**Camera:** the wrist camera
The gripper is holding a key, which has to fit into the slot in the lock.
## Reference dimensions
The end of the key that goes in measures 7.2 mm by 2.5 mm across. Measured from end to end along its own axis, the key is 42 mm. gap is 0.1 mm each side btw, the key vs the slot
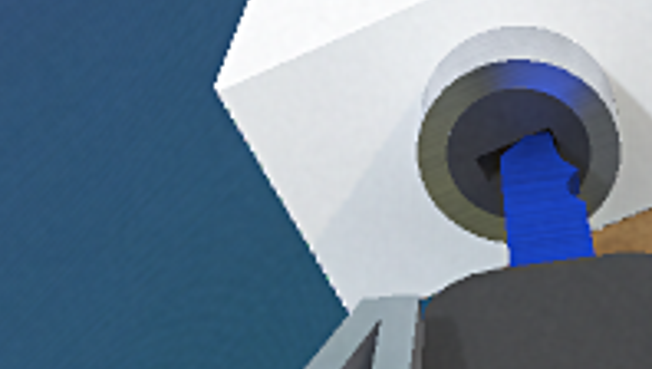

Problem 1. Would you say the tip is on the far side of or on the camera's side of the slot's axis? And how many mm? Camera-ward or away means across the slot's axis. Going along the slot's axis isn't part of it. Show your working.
Tip at (539, 145), slot at (518, 154)
Gap along the axis ≈ 0.6 mm
Pushed straight in, it lands at (539, 142)
Its miss has a component of 11.5 px towards the camera
Scale that way ≈ 9.94 px/mm
Offset = 11.5 / 9.94 = 1.2 mm
=> Camera's side, 1.2 mm
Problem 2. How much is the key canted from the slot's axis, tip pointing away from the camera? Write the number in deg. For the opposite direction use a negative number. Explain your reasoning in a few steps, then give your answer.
If it were straight, the key would be seen about 26° from end-on
It's seen about 32° from end-on
Its tail end leans 32 - 26 = 6° away from the camera, so its tip points towards the camera
=> -6
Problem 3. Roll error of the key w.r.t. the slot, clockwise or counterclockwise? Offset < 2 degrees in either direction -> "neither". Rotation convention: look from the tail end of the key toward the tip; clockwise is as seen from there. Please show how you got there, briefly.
Across its tip, its midline runs from (527, 147) to (551, 144)
Matched to the slot, that would run from (528, 150) to (550, 141)
So it's rolled about 17° clockwise
=> Clockwise
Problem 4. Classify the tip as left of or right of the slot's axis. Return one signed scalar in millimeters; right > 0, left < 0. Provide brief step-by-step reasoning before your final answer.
Tip at (539, 145), slot at (518, 154)
Gap along the axis ≈ 0.6 mm
Pushed straight in, it lands at (539, 142)
Its miss has a component of 21.0 px right
Scale that way ≈ 10.97 px/mm
Offset = 21.0 / 10.97 = 1.9 mm
=> 1.9
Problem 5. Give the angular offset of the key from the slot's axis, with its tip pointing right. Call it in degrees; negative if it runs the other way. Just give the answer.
-3
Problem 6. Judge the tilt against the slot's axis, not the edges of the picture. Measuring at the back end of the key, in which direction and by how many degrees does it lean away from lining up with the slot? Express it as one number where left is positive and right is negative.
-3°
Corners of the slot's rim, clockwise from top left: (475, 157), (550, 126), (562, 151), (487, 182)
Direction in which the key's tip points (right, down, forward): [-0.05, -0.61, 0.79]
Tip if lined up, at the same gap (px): (518, 157)
